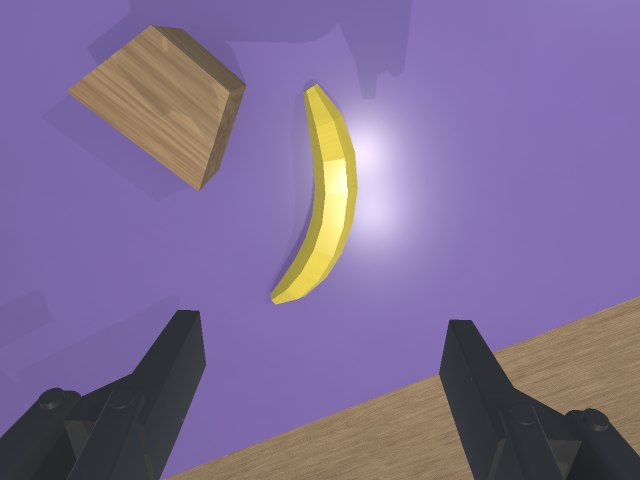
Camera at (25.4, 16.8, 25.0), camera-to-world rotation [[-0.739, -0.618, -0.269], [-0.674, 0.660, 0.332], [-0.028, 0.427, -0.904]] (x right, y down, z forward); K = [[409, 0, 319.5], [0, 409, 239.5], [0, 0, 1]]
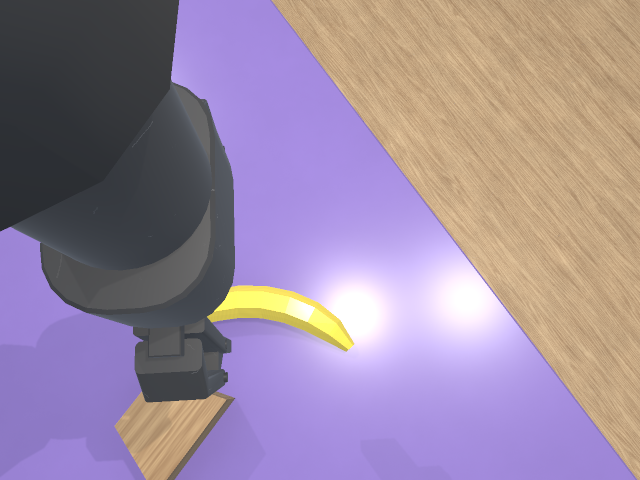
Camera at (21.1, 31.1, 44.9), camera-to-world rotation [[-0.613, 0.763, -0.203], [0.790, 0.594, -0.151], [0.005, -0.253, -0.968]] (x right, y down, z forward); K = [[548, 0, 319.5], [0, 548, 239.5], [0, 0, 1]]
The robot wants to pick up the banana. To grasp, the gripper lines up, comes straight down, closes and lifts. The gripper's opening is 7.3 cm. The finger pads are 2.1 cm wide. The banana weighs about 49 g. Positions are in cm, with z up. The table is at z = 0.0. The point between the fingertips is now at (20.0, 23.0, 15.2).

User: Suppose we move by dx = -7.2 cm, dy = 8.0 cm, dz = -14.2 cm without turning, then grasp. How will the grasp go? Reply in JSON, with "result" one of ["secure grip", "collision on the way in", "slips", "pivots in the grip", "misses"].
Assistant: {"result": "misses"}

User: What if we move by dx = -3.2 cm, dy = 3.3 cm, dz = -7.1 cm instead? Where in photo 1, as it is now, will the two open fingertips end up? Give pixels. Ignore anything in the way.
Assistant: (256, 322) and (400, 327)
